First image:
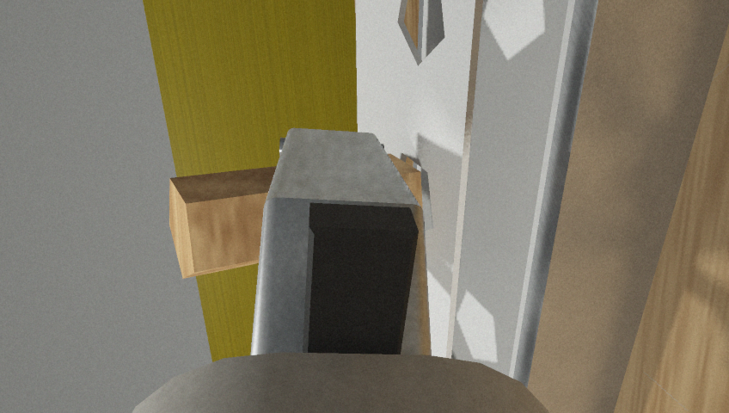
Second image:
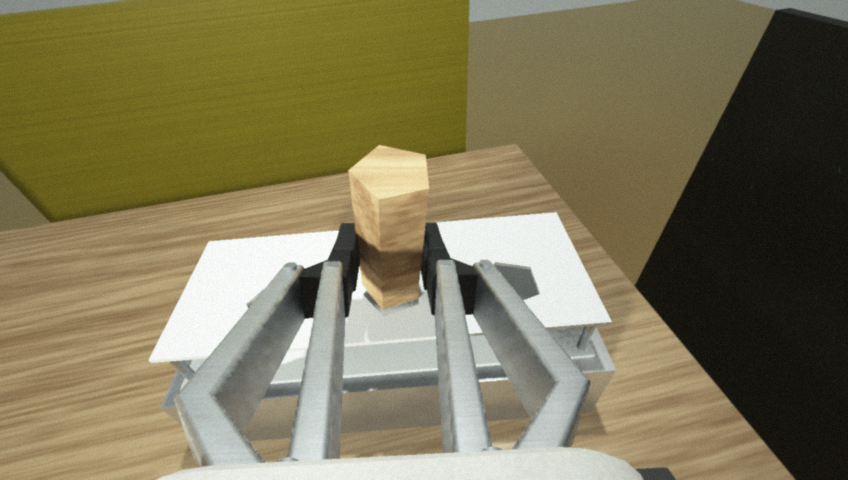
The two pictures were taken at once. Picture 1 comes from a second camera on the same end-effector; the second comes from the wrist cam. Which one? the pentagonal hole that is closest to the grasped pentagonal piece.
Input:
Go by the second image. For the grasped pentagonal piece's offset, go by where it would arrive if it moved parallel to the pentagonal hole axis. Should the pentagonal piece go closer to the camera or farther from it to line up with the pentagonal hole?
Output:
Closer

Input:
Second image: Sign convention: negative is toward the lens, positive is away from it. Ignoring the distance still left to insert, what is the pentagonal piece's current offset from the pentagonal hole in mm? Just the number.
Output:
2

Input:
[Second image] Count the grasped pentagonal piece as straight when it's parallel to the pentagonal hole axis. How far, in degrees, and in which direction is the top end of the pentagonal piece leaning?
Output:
5.2° to the right

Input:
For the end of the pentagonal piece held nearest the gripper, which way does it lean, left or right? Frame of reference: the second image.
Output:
right

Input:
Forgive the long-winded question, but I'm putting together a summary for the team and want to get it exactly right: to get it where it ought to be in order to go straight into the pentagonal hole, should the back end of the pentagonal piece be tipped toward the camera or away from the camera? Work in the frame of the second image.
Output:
Away
